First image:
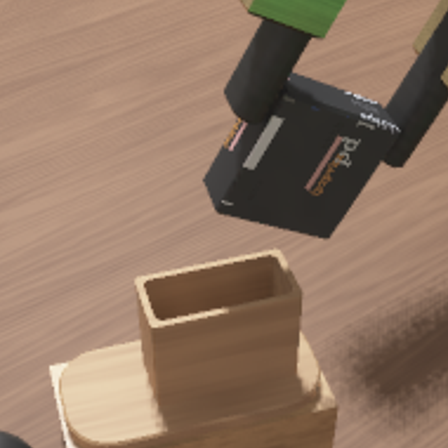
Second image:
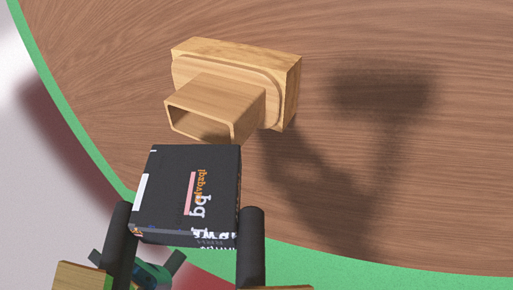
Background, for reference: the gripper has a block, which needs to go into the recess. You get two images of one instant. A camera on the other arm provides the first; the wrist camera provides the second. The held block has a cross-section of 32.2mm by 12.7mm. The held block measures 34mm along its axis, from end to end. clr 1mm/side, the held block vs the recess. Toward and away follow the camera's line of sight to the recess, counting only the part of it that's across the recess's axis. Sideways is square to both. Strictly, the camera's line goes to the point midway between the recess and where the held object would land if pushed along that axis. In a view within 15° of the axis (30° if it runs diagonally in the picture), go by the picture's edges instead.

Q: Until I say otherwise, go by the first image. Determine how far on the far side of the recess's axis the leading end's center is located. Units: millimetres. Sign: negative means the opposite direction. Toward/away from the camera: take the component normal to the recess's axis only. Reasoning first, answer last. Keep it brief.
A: The first image: leading end at (265, 211), recess at (218, 286)
The second image: leading end at (197, 154), recess at (197, 126)
Let g be the gap along the axis, d the offset away from the first image's camera, and s the offset to the right in the first image
s ≈ 11.3 mm
In the first image it looks 17.4 mm out along the axis: 0.73 g + 0.68 d - 0.02 s = 17.4
In the second image it looks 7.1 mm out along the axis: 0.84 g - 0.5 d - 0.21 s = 7.1
Solving: g = 16.3 mm, d = 8.4 mm
Answer: 8.4

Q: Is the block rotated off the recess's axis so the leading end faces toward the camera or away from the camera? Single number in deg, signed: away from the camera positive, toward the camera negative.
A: -6

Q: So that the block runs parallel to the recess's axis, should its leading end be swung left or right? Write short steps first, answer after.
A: Leading end at (265, 211)
30 mm back along its center line: (329, 110)
If it were straight, that would be at (268, 102)
The difference has a component of 62.5 px right
At about 4.55 px/mm, that's 62.5 / 4.55 = 13.7 mm
Its tail end leans asin(13.7 / 30) = 27° that way, so its leading end points left
Answer: right
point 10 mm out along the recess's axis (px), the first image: (217, 255)
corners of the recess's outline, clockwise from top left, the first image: (142, 281), (275, 253), (295, 292), (156, 322)
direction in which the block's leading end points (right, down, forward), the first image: [-0.43, 0.74, 0.51]
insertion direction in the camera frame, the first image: [0.03, 0.78, 0.63]
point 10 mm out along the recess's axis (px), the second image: (183, 140)
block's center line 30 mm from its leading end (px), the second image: (184, 230)
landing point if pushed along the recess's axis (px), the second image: (222, 127)
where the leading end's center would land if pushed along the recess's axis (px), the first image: (264, 264)

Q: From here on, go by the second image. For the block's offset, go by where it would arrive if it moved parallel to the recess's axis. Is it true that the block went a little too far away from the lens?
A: No

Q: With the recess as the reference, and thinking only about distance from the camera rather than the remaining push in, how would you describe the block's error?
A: Closer to the camera than the target

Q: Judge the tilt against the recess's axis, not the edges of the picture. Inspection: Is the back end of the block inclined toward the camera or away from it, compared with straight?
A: The back end is inclined 16° toward the camera.
